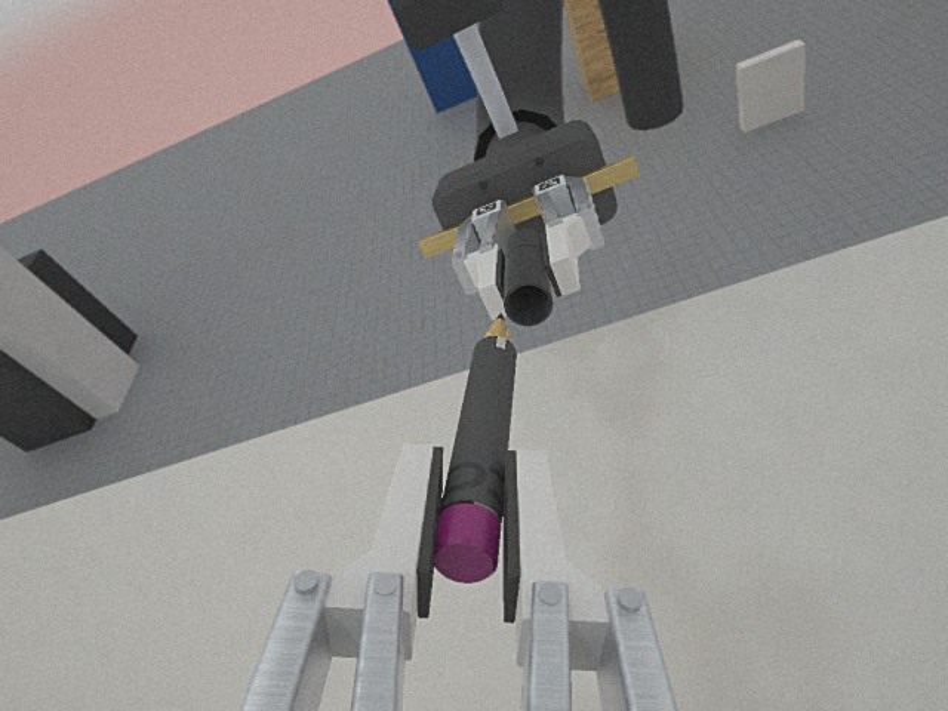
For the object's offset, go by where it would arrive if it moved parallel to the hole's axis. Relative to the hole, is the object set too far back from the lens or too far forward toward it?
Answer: Too far forward toward the lens, 1.1 mm.

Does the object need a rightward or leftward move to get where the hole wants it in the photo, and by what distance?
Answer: Rightward, 10.8 mm

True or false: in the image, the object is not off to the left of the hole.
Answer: False

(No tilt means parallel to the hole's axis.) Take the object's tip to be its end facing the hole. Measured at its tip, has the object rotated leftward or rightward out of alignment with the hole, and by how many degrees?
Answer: Rightward, 3°
